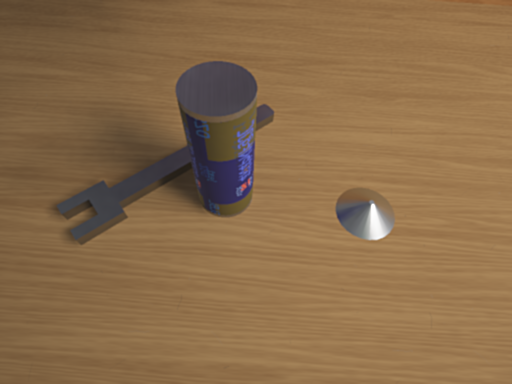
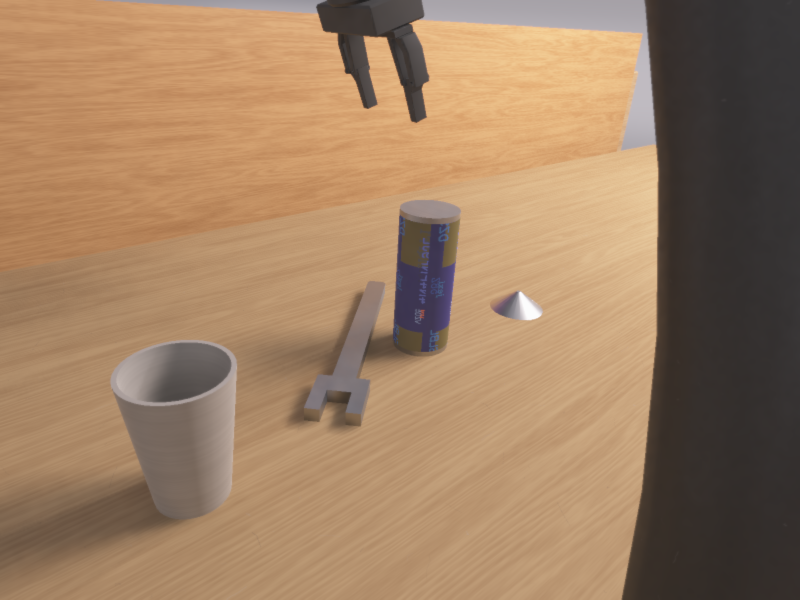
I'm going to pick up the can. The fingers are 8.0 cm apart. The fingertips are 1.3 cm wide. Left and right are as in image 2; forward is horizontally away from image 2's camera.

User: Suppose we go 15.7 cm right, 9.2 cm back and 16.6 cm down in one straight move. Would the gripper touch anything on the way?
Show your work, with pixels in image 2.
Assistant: Path of the gripper's tip: [393, 112] to [538, 303]
Height above the table: 19.3 cm to 2.7 cm
Nothing is in the way.
Answer: No.
